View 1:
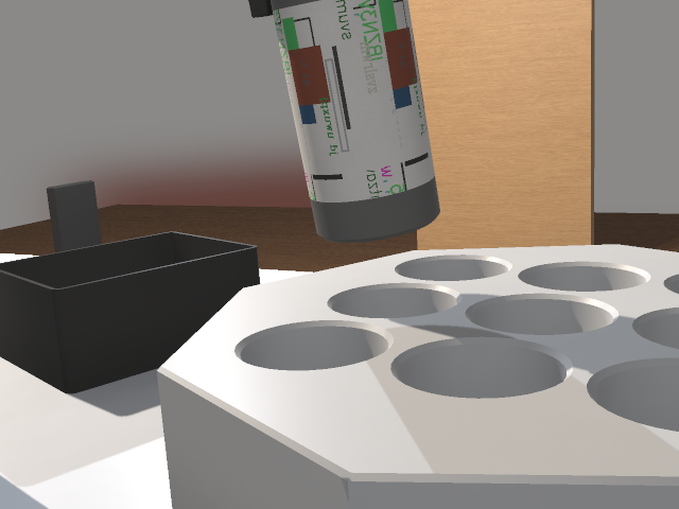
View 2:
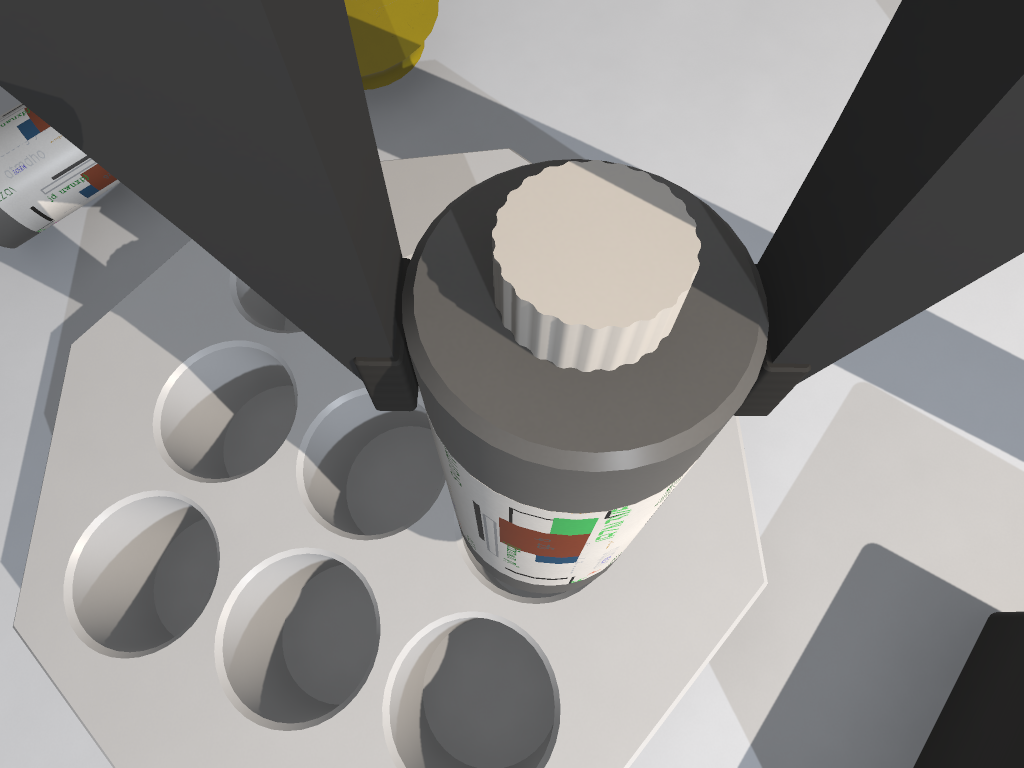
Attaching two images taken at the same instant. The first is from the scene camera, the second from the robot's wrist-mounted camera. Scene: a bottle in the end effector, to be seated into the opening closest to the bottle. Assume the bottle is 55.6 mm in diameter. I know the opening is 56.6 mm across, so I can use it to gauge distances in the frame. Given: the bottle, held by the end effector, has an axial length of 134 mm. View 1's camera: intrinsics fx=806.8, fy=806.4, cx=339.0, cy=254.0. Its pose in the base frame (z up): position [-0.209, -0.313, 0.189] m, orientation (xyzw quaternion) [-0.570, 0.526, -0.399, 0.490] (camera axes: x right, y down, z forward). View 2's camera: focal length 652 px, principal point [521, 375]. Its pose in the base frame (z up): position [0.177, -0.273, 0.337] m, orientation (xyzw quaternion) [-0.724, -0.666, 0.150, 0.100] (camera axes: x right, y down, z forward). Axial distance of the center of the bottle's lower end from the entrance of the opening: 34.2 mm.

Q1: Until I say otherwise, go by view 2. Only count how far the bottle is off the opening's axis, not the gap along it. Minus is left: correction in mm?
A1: -5 mm
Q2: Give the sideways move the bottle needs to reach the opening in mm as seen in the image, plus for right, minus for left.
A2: -5 mm
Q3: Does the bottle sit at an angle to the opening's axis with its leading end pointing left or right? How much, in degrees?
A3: 6° left
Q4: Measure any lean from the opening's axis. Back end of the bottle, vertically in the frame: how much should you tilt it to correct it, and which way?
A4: 6°, down
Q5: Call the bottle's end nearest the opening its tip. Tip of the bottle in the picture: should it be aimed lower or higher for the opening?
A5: higher
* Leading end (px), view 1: [378, 224]
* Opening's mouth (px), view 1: [394, 299]
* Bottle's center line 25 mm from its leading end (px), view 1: [369, 169]
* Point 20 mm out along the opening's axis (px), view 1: [392, 255]
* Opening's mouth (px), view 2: [535, 516]
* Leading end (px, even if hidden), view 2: [544, 502]
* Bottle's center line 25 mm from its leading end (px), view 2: [549, 479]
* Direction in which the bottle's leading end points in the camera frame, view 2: [-0.02, 0.44, 0.90]
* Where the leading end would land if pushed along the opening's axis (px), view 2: [549, 518]
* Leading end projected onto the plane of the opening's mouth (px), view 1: [382, 298]
